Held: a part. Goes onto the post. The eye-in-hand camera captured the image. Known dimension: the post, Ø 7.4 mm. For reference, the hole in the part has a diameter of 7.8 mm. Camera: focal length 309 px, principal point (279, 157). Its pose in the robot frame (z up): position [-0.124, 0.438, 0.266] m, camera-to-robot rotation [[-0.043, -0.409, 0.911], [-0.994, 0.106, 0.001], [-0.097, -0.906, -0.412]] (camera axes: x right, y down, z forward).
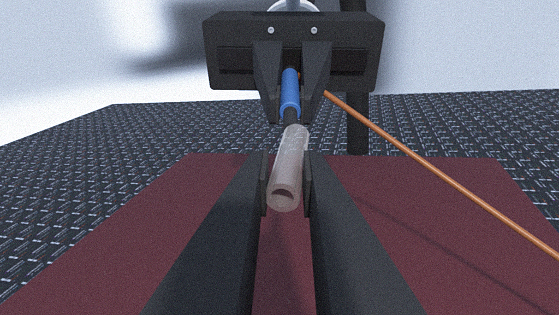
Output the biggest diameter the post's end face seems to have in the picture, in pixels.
12 px
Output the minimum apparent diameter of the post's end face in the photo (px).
11 px
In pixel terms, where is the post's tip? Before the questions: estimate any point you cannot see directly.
(290, 128)
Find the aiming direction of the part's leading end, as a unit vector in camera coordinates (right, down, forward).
[0.15, -0.51, 0.85]
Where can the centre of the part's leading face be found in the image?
(296, 135)
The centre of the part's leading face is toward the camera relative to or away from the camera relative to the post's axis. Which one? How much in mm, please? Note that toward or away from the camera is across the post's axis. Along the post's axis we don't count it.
Away, 0.7 mm
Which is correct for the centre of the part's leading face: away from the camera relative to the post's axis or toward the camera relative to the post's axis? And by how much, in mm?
Away, 0.7 mm
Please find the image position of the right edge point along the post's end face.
(296, 128)
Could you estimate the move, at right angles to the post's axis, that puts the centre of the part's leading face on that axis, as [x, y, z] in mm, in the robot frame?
[0.1, 2.6, 0.8]
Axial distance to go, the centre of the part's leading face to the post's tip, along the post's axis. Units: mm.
5.9 mm
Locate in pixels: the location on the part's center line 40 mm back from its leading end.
(284, 186)
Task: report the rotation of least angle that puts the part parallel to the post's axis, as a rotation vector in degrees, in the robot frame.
[-1, -1, 7]
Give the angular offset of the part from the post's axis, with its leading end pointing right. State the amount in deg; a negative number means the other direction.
7.1
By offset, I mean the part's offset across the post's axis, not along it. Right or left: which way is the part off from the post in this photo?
It's off to the right.
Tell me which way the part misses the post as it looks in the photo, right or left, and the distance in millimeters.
Right, 2.6 millimeters
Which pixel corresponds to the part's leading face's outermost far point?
(296, 146)
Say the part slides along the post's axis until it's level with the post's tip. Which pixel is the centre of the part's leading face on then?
(296, 129)
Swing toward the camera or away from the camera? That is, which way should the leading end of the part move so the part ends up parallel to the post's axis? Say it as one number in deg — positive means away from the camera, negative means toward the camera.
-1.1
